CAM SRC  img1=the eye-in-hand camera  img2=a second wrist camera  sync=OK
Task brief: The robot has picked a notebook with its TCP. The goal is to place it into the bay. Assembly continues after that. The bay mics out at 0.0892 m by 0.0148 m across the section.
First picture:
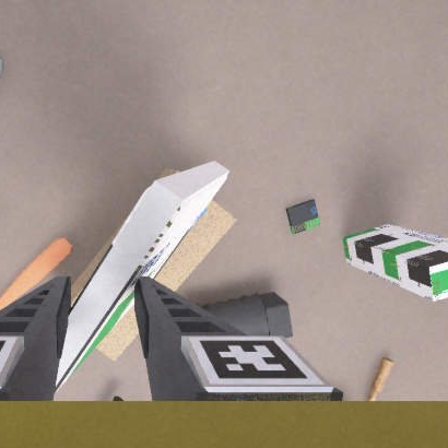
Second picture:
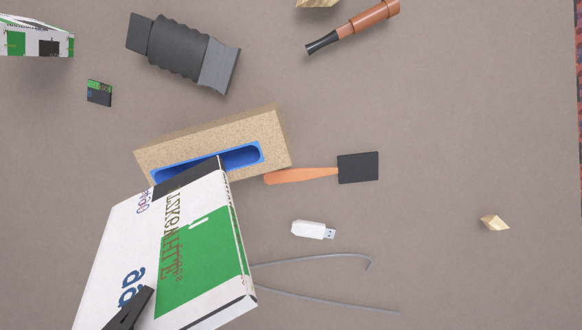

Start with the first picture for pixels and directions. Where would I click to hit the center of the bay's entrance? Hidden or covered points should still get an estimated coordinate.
(146, 259)
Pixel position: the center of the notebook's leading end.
(175, 232)
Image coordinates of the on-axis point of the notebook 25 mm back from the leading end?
(164, 241)
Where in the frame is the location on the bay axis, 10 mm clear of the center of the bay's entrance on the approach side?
(148, 263)
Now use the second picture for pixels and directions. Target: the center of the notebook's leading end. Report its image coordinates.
(170, 184)
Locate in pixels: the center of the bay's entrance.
(206, 166)
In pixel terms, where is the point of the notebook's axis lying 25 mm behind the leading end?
(168, 205)
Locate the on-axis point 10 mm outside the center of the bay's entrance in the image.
(202, 171)
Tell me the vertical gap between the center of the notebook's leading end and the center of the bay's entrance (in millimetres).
17.2
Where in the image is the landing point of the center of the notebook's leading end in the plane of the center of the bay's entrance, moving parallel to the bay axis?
(179, 175)
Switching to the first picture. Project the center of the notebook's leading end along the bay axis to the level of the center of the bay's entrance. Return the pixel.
(170, 227)
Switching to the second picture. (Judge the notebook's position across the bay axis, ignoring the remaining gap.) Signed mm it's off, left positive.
23.0 mm
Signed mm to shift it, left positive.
-23.0 mm
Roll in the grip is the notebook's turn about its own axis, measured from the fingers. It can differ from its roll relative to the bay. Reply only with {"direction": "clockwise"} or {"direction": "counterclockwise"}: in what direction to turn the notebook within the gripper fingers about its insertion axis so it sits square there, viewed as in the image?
{"direction": "counterclockwise"}
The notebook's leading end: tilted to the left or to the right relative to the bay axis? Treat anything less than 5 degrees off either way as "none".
Left
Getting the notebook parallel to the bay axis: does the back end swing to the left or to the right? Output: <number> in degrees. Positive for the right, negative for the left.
-19
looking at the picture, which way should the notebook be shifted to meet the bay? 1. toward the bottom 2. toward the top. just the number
2
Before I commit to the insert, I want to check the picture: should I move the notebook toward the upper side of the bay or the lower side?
Move it toward the upper side in the picture.
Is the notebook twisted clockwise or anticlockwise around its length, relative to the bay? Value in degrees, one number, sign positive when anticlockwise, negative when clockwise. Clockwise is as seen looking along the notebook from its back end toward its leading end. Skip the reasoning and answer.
6
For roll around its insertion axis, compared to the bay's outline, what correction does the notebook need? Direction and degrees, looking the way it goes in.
Clockwise 6°
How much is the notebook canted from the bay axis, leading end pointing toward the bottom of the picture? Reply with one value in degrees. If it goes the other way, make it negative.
-11
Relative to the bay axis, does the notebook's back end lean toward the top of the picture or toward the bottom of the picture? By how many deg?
11 degrees down
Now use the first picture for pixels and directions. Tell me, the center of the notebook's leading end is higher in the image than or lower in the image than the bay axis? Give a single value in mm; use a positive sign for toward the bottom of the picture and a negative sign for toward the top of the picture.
-19.9
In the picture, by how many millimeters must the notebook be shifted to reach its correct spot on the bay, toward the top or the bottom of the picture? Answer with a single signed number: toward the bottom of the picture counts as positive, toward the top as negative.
+19.9 mm
